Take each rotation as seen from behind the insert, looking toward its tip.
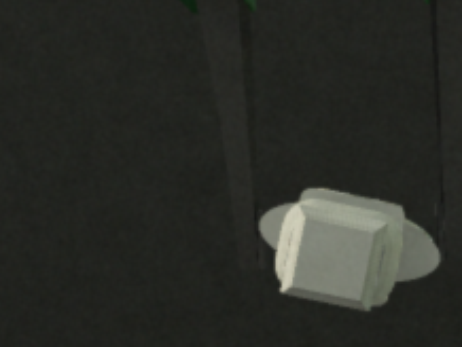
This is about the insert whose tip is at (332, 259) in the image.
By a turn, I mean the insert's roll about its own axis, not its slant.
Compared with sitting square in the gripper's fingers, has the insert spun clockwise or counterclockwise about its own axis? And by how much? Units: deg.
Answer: counterclockwise, 15°
